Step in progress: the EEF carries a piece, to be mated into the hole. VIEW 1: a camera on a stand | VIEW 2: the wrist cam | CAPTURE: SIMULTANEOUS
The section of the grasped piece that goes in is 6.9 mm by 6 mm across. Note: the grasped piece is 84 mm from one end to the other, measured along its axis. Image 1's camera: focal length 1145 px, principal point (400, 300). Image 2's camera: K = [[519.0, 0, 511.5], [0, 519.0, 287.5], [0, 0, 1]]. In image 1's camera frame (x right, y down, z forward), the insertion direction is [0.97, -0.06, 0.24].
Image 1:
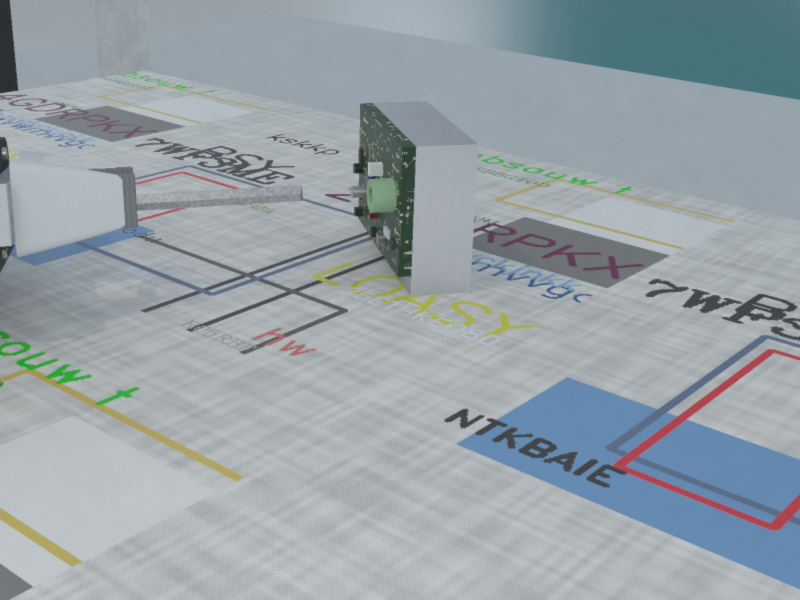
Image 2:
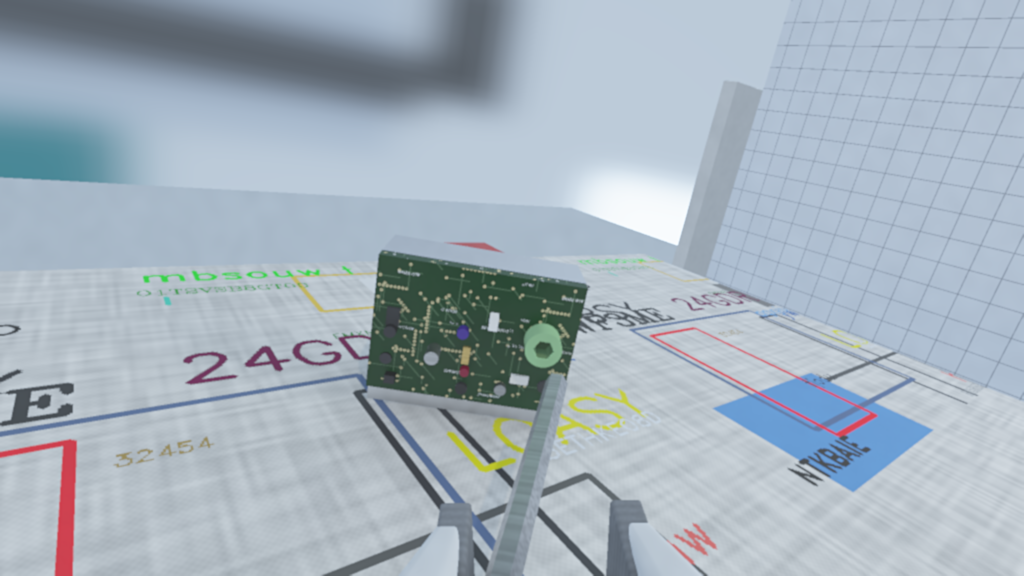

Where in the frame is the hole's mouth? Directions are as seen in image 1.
(370, 195)

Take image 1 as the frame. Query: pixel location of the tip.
(302, 192)

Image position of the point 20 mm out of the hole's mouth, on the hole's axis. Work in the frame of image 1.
(321, 198)

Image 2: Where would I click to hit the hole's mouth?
(543, 350)

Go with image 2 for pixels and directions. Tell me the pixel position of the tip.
(556, 381)

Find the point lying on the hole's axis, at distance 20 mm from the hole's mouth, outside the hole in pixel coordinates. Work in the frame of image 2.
(547, 376)

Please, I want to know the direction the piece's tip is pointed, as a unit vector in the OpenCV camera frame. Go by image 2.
[0.22, -0.35, 0.91]

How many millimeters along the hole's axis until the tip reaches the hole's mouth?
28.3 mm

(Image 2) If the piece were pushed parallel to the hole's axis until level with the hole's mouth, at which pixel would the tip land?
(549, 344)

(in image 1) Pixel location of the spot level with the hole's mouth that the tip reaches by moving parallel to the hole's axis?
(371, 190)

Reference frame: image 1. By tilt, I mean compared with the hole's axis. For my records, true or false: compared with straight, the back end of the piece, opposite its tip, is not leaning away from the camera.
False

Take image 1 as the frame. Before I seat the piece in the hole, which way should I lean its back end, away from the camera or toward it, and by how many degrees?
Toward the camera, by 14 degrees.

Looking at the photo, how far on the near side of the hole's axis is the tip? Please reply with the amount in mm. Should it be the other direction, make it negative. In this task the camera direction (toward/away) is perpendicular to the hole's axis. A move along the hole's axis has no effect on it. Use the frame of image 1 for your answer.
2.5

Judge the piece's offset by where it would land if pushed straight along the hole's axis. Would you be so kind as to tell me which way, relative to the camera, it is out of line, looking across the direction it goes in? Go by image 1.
Toward the camera

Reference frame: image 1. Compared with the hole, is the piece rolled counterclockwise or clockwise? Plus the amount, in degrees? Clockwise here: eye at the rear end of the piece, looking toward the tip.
11 degrees counterclockwise

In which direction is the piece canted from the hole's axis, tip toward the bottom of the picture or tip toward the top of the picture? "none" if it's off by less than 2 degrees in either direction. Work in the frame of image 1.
none

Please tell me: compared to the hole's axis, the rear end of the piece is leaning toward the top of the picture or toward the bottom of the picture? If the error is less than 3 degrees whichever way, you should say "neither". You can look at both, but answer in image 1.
neither

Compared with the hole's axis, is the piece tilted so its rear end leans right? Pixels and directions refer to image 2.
no

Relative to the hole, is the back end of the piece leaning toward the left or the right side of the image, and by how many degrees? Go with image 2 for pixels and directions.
Toward the left side, 14 degrees
